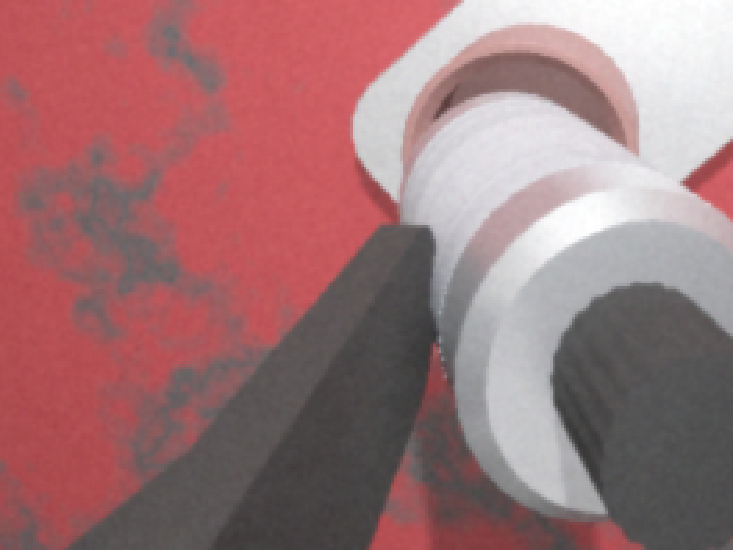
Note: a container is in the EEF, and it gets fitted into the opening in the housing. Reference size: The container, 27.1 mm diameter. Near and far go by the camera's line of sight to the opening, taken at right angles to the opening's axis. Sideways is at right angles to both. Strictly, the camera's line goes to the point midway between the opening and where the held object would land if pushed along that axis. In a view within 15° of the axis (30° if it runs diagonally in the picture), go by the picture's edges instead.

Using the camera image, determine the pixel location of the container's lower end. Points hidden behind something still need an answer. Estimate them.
[501, 191]

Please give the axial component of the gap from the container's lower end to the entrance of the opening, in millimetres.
16 mm

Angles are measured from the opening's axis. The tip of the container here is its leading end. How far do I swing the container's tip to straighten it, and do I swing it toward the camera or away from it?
12°, toward the camera

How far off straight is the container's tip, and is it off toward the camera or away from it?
12°, away from the camera

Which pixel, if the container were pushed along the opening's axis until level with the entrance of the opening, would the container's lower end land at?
[518, 155]

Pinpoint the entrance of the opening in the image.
[518, 159]

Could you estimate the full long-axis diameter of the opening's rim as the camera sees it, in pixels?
193 px

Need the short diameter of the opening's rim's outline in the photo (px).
184 px

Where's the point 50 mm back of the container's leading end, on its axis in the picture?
[632, 365]

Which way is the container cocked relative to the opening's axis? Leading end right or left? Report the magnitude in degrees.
Left, 17°

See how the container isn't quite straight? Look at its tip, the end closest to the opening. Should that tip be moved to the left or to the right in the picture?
Right

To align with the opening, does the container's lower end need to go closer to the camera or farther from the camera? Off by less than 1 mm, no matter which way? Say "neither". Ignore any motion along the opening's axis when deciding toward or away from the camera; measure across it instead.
neither

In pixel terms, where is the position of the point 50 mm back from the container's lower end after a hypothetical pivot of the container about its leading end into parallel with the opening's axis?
[395, 412]

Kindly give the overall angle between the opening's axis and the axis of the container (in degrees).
21°
